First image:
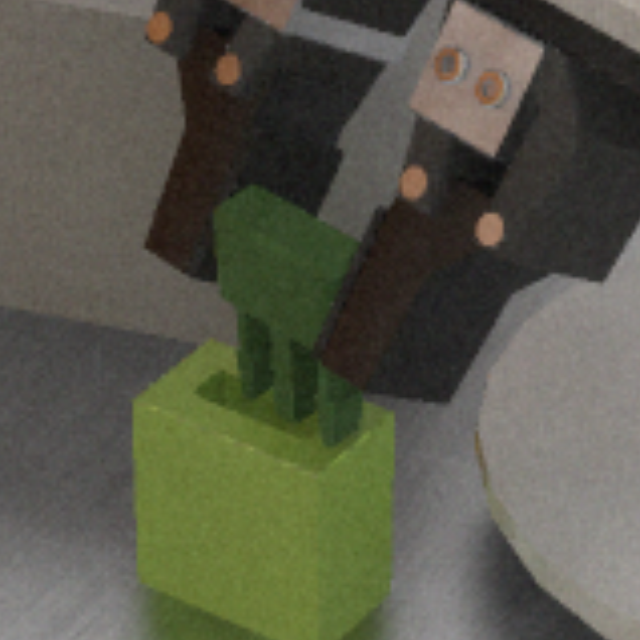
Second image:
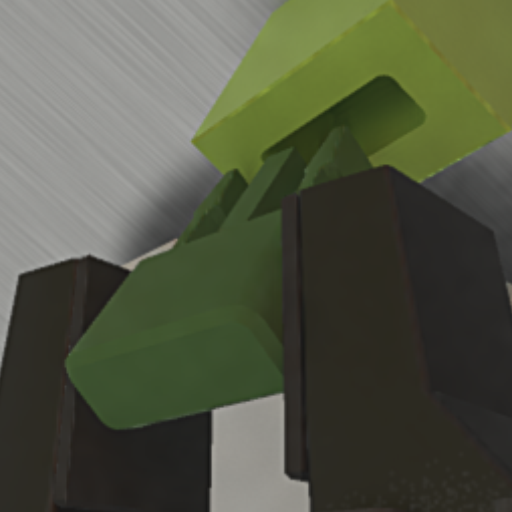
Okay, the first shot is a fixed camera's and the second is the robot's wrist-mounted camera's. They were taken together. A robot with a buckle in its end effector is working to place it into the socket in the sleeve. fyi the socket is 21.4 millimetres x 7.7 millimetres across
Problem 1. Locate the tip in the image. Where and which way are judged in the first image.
[301, 411]
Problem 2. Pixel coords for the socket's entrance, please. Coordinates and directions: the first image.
[263, 404]
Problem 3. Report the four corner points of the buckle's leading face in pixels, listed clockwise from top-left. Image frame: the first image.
[241, 396], [272, 374], [362, 427], [330, 449]
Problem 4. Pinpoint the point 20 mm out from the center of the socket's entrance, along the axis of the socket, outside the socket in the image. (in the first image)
[262, 293]
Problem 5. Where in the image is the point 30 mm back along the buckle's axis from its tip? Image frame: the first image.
[291, 250]
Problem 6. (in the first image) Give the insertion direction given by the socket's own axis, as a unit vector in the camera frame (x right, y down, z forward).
[-0.05, 0.77, 0.63]
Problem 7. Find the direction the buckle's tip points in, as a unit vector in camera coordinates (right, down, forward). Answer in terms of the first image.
[-0.01, 0.73, 0.69]
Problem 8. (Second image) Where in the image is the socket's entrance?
[340, 138]
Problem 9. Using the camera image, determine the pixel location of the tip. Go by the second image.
[297, 172]
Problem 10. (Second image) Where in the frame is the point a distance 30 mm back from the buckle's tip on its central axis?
[191, 346]
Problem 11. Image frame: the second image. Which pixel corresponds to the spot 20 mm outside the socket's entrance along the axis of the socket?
[291, 253]
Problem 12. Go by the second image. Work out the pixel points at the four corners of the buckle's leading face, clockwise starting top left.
[224, 172], [345, 124], [376, 171], [253, 215]
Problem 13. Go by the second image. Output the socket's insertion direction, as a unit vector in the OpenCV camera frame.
[0.30, -0.49, 0.82]
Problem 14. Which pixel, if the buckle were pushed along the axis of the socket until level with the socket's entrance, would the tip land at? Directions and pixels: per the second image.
[301, 164]
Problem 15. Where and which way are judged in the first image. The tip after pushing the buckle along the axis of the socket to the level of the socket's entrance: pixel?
[301, 419]
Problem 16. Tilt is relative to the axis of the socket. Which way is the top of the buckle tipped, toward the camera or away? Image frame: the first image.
toward
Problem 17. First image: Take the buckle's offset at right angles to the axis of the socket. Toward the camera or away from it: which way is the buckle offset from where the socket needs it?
Toward
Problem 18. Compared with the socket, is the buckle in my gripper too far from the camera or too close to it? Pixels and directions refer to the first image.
It's too close to the camera.
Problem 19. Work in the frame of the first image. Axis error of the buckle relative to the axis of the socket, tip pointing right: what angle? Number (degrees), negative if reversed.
3
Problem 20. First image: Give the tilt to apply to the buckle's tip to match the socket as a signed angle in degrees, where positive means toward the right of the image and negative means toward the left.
-3°
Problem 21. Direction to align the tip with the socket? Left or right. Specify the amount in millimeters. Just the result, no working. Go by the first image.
Left, 5.6 mm
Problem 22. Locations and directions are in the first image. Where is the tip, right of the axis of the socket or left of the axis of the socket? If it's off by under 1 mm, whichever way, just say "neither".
Right
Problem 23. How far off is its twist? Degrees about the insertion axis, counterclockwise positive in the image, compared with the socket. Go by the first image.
-10
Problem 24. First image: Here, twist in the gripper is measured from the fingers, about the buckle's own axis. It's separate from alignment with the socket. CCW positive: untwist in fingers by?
-3°
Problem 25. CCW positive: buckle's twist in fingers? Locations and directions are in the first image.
+3°
